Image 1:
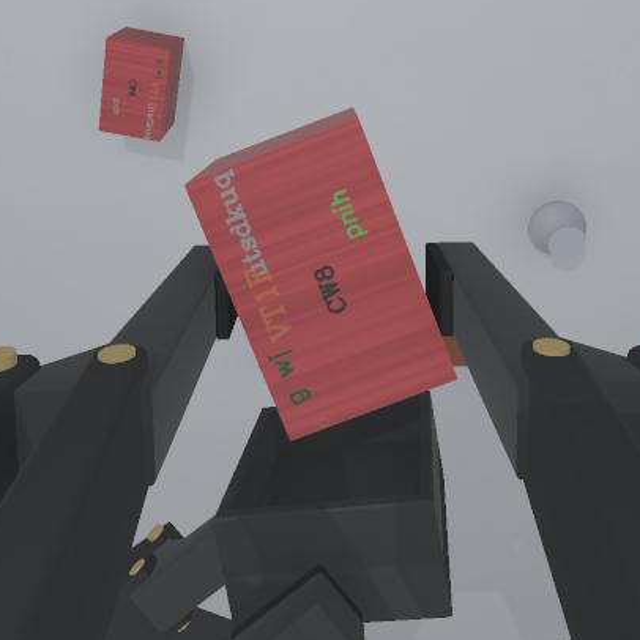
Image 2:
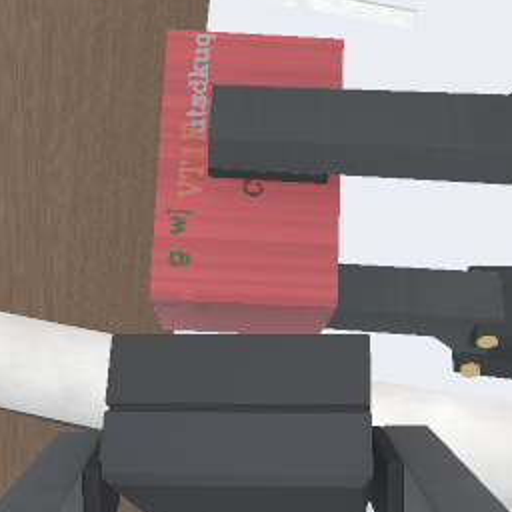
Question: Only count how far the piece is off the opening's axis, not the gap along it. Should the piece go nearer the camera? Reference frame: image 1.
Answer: Yes
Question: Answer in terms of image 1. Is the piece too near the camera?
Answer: No
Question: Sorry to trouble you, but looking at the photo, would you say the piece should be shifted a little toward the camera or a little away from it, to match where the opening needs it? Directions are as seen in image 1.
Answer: toward
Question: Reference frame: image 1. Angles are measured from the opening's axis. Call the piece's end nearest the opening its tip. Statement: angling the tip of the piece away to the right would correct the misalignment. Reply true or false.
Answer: false
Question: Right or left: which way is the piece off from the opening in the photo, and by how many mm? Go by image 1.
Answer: Right, 10 mm
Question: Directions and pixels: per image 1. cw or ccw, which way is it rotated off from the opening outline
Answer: ccw
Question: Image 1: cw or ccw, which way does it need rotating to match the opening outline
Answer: cw
